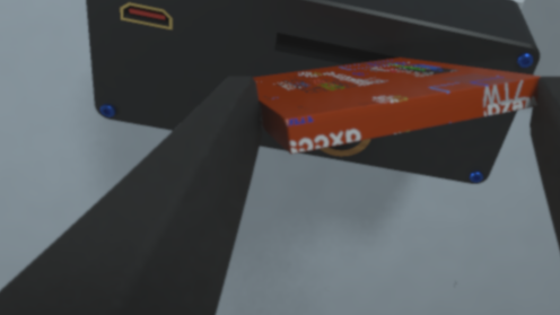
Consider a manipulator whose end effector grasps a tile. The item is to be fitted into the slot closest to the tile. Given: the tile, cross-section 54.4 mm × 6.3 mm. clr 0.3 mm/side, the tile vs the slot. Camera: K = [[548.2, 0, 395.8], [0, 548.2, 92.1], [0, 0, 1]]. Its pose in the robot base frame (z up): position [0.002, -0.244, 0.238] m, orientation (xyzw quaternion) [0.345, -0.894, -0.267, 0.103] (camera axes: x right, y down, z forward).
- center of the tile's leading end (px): (321, 78)
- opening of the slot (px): (356, 58)
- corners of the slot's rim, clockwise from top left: (277, 32), (437, 65), (432, 82), (274, 50)
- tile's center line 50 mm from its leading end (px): (383, 97)
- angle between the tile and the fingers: 35°
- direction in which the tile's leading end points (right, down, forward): [-0.41, -0.11, 0.91]
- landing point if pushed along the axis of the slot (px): (327, 52)
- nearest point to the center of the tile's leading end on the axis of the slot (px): (353, 84)
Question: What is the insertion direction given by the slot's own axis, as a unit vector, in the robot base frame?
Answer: [0.00, 0.00, -1.00]
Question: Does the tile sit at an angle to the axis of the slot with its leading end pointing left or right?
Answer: left
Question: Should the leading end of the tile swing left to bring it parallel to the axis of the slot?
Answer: no
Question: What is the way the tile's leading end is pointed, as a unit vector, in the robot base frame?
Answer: [0.03, 0.57, -0.82]
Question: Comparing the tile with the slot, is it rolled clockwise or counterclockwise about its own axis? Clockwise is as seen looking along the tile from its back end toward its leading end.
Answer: counterclockwise
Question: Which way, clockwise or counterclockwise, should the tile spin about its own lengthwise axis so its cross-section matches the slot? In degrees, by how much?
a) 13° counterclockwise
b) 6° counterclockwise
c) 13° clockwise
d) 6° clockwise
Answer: c
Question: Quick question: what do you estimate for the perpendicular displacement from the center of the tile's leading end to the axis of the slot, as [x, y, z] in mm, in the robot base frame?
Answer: [-8.8, -5.0, 0.0]
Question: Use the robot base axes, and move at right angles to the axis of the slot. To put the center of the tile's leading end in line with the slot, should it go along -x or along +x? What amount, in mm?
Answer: -x, 8.8 mm
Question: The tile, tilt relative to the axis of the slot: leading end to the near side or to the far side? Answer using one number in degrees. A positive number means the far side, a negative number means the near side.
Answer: +30
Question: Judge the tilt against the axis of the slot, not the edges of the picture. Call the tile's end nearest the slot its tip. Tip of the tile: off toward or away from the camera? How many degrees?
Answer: Away, 30°
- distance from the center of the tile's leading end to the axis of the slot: 10.1 mm
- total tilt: 35°
